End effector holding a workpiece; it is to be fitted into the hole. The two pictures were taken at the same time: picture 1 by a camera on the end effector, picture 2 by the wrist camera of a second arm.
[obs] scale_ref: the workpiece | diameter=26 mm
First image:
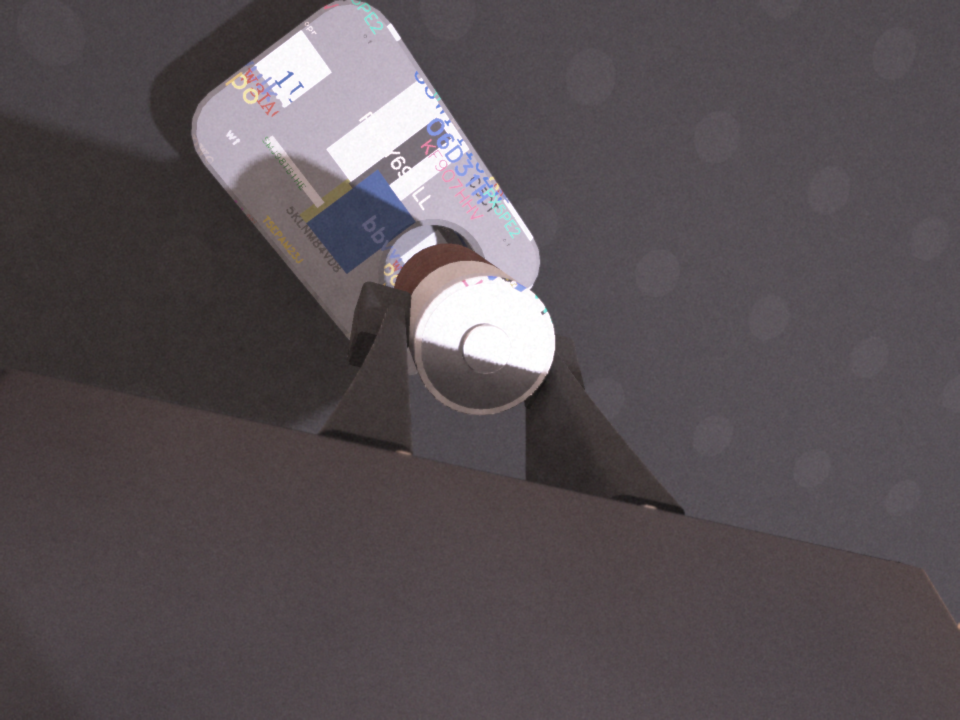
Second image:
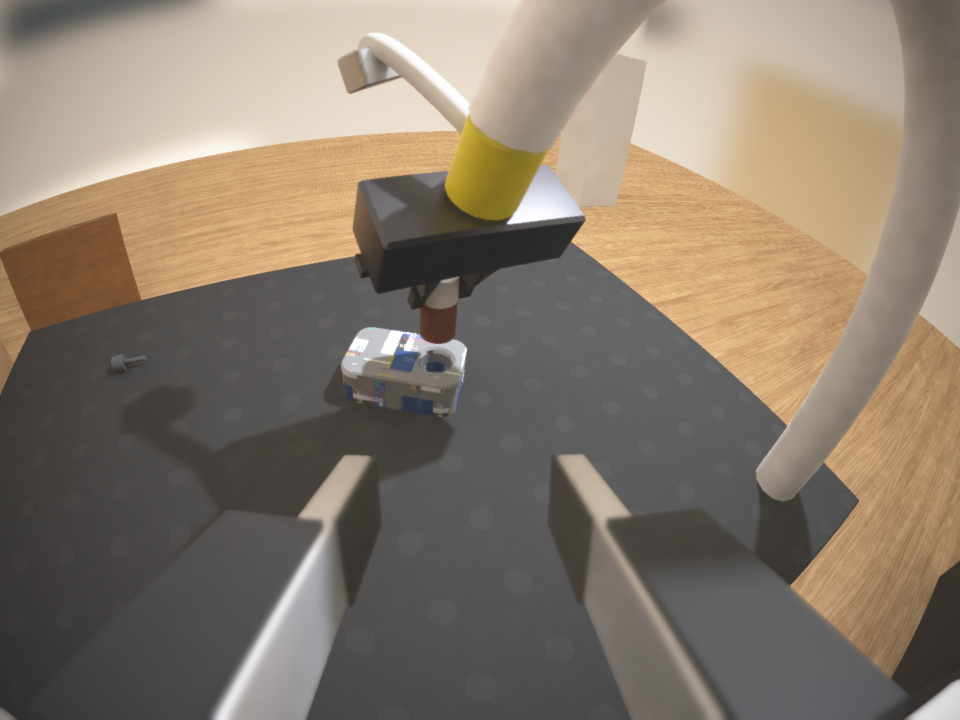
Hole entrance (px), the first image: (433, 274)
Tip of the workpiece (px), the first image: (445, 296)
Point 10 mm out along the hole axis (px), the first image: (438, 280)
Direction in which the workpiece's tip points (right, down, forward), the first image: [-0.19, -0.27, 0.94]
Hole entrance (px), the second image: (435, 359)
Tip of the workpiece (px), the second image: (437, 333)
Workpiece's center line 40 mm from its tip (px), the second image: (439, 286)
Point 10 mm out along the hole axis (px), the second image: (436, 349)
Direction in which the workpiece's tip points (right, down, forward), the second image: [-0.09, 0.77, 0.63]
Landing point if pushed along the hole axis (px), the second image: (436, 360)
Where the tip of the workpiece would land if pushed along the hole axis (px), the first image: (431, 278)
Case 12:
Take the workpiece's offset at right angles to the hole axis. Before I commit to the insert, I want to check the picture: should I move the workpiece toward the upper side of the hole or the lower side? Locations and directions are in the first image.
Move it toward the upper side in the picture.
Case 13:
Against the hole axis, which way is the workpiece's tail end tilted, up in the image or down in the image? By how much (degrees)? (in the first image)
0°
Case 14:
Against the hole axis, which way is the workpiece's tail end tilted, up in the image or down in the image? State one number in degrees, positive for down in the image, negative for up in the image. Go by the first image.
0
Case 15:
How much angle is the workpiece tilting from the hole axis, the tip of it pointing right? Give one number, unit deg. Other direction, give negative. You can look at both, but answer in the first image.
+1
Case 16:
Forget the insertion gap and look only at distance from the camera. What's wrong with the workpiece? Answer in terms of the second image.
Too close to the camera.
